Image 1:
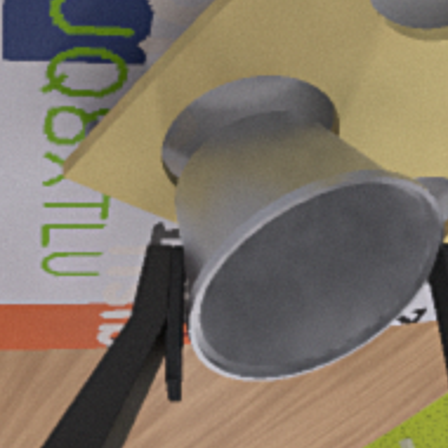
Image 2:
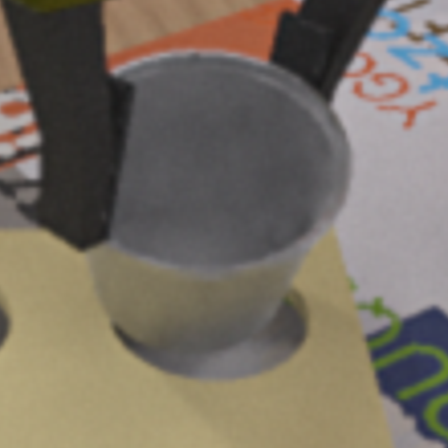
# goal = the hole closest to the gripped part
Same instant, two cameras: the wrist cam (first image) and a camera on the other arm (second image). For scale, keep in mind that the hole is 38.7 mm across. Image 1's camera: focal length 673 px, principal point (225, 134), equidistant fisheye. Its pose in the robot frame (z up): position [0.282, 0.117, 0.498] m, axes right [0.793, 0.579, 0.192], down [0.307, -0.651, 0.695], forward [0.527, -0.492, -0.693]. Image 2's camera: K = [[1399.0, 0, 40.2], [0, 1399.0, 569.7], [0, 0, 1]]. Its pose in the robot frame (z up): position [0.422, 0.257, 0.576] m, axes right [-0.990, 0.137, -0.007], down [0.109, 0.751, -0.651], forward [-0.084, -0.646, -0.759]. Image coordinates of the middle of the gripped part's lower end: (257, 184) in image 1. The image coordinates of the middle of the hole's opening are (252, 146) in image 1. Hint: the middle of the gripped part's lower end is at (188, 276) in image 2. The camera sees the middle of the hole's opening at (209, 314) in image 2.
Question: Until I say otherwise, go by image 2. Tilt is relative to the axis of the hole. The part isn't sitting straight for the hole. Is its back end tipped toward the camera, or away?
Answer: Toward
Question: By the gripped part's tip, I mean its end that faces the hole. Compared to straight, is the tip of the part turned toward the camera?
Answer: No
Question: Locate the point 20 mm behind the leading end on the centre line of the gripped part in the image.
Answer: (197, 204)
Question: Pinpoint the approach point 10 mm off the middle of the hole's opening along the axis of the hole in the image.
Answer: (213, 272)
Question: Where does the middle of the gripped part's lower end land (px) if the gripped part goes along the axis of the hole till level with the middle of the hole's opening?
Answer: (186, 300)
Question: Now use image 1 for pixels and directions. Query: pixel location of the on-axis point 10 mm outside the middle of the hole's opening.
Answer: (263, 181)
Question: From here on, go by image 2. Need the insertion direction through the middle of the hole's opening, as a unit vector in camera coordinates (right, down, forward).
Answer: [0.01, 0.65, 0.76]
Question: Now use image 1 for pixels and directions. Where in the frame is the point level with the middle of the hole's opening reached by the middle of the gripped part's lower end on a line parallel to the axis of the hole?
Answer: (251, 165)
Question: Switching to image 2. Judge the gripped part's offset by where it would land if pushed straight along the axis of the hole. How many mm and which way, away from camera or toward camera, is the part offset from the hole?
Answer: 3.6 mm away from the camera.
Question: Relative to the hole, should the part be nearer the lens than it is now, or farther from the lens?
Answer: Nearer
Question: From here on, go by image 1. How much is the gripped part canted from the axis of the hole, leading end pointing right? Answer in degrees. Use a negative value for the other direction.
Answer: -11
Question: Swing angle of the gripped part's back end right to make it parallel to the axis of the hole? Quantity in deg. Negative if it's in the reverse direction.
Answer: -11
